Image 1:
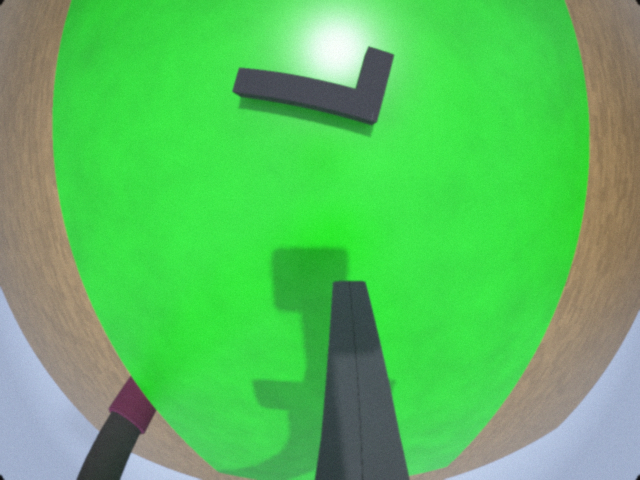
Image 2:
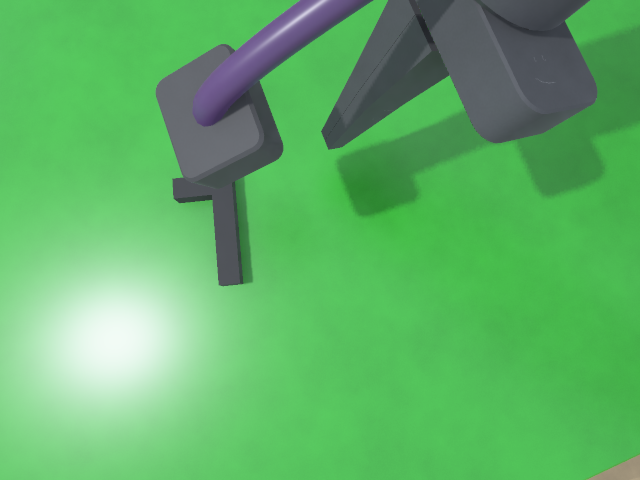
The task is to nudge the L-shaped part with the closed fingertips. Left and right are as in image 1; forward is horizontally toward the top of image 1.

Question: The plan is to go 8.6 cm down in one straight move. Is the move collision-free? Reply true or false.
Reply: false
